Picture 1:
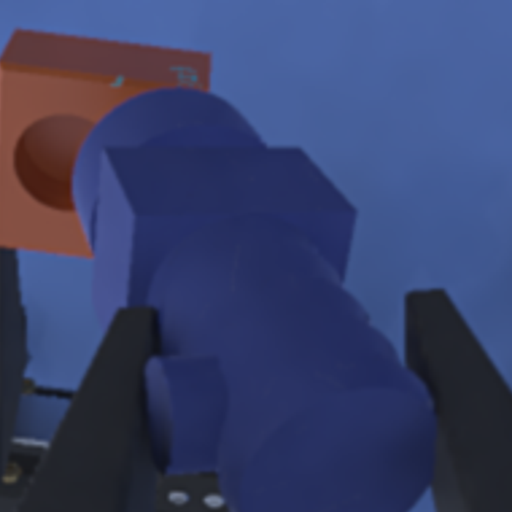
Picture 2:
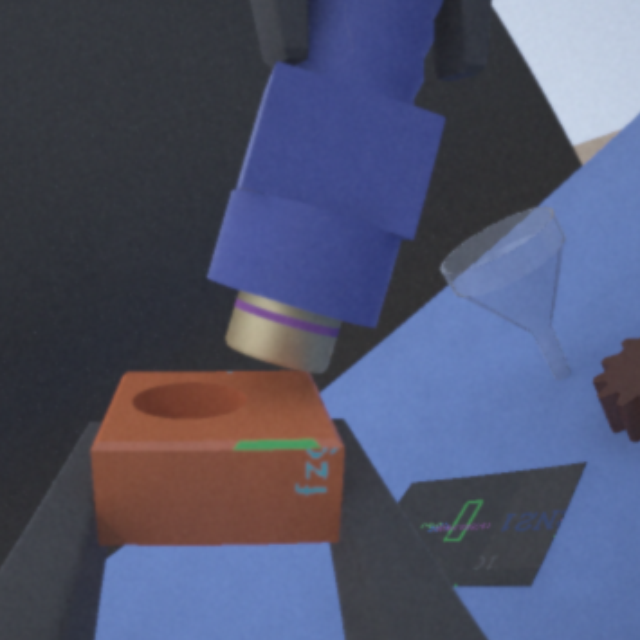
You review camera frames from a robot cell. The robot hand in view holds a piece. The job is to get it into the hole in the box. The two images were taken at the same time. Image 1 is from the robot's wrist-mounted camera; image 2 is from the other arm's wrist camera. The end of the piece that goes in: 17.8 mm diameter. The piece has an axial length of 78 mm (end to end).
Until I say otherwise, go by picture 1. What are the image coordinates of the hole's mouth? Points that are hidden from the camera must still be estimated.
(67, 164)

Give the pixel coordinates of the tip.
(154, 153)

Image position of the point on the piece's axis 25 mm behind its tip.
(195, 224)

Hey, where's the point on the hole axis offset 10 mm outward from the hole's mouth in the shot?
(57, 194)

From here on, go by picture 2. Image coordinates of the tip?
(275, 356)

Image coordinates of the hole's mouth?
(189, 399)

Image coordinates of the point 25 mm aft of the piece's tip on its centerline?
(317, 213)

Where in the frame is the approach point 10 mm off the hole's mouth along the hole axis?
(187, 338)

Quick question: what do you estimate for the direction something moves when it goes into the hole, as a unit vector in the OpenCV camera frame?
[0.01, 0.97, 0.23]

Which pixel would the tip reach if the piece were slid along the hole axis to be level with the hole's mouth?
(275, 385)

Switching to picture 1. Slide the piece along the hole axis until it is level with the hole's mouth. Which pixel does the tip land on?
(156, 138)

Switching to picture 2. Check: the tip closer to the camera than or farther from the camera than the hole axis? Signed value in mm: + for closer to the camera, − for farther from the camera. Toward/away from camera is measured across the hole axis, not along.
-7

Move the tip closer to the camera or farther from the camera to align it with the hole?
closer

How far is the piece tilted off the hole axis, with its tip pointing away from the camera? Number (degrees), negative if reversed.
-6

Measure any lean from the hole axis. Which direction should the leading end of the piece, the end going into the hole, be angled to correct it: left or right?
right

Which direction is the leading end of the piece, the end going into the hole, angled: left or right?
left
